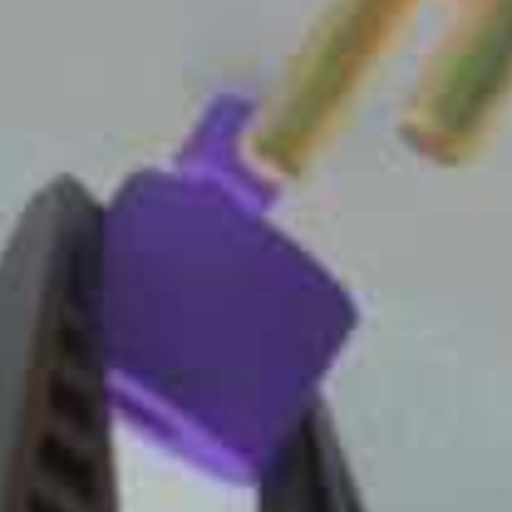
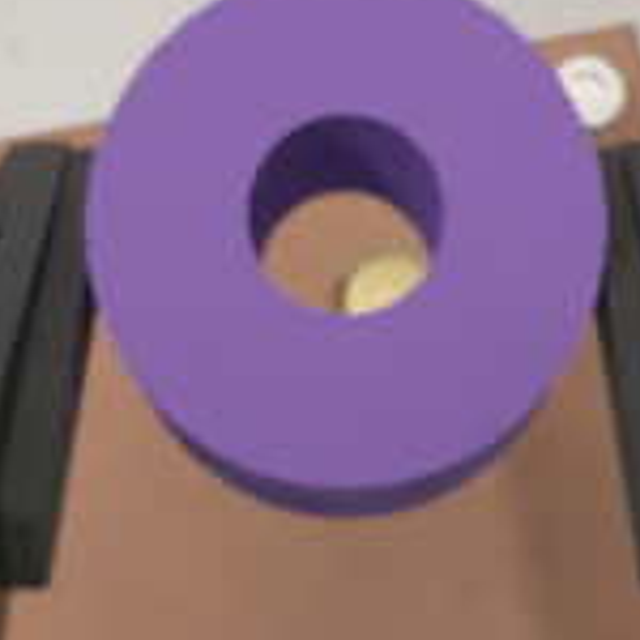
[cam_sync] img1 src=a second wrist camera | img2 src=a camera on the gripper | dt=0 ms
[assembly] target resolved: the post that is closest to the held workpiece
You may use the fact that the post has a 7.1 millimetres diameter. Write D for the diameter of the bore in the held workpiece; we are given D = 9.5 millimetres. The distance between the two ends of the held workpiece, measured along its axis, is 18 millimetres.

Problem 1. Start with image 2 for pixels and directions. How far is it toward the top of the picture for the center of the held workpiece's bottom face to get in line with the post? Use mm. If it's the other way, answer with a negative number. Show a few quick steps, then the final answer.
Leading end at (345, 279), post at (391, 303)
Gap along the axis ≈ 7.2 mm
Pushed straight on, it lands at (345, 301)
Its miss has a component of 1.7 px toward the top of the picture
Scale that way ≈ 17.58 px/mm
Offset = 1.7 / 17.58 = 0.1 mm
=> -0.1

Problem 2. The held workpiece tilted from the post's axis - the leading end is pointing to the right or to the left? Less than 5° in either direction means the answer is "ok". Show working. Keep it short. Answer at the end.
Leading end at (345, 279)
10 mm back along its center line: (345, 243)
If it were straight, that would be at (345, 243)
The difference has a component of 0.0 px to the right
At about 19.54 px/mm, that's 0.0 / 19.54 = 0.0 mm
Its tail end leans asin(0.0 / 10) = 0° that way
=> ok

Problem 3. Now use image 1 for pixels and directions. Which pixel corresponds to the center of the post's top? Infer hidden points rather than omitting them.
(265, 168)

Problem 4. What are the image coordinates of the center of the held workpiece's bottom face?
(242, 249)

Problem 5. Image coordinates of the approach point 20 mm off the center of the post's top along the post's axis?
(146, 350)

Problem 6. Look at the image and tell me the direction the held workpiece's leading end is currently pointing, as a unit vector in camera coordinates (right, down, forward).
[0.53, -0.80, 0.26]

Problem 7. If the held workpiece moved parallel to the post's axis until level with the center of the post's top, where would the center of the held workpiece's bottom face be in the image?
(283, 186)

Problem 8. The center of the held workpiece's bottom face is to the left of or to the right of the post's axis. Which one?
Right

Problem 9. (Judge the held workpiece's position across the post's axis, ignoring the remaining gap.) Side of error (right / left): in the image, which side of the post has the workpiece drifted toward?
Right
